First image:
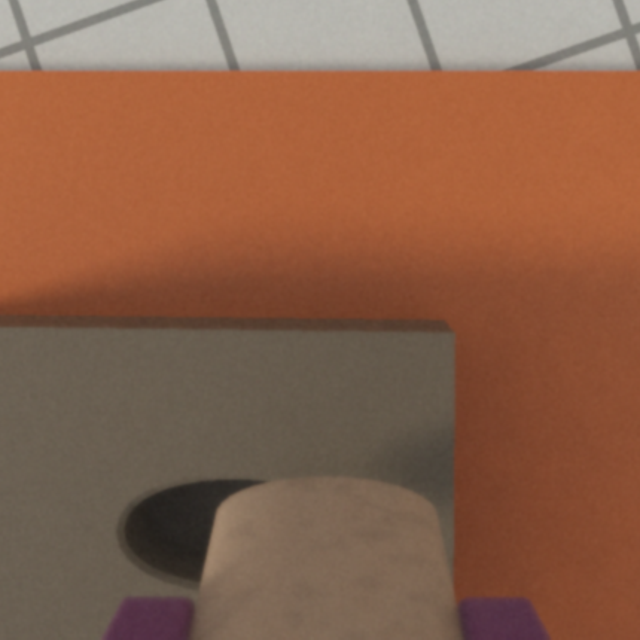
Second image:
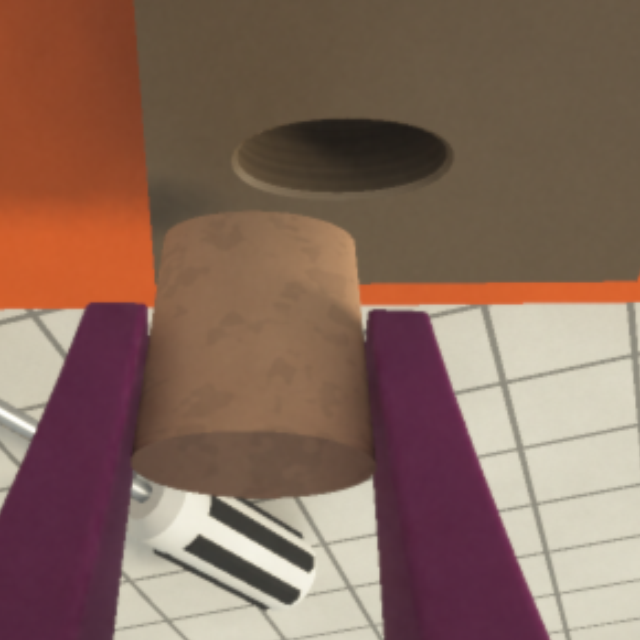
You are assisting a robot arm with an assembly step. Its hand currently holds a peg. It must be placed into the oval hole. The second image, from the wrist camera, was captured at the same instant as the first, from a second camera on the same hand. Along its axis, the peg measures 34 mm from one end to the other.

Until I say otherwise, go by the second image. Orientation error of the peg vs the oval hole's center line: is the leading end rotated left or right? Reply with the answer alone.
right

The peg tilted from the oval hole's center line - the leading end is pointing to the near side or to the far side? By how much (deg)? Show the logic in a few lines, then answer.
If it were straight, the peg would be seen about 46° from end-on
It's seen about 34° from end-on
Its back end leans 46 - 34 = 12° to the near side, so its leading end points to the far side
Answer: far side, 12 deg

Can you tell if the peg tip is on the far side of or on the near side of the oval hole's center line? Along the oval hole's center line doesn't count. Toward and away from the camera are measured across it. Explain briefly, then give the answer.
The second image: leading end at [259, 242], oval hole at [343, 160]
The first image: leading end at [326, 516], oval hole at [237, 534]
Let g be the gap along the axis, d the offset away from the second image's camera, and s the offset to the right in the second image
s ≈ -10.0 mm
In the second image it looks 7.6 mm out along the axis: 0.67 g + 0.74 d + 0.05 s = 7.6
In the first image it looks -5.3 mm out along the axis: 0.27 g - 0.79 d + 0.55 s = -5.3
Solving: g = 9.0 mm, d = 2.8 mm
Answer: far side

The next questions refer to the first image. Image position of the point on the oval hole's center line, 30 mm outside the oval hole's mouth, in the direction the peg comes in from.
[185, 631]

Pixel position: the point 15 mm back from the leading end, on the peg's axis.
[326, 597]

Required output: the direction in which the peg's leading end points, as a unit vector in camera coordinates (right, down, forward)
[0.00, -0.20, 0.98]

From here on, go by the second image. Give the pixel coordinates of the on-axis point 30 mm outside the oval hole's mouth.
[369, 373]

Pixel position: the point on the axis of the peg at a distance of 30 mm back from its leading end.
[254, 433]

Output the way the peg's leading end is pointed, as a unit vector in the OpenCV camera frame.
[0.00, -0.61, 0.79]

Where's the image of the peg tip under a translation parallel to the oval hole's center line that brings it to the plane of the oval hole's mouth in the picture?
[256, 187]

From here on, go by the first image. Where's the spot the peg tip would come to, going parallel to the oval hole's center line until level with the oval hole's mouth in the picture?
[331, 496]
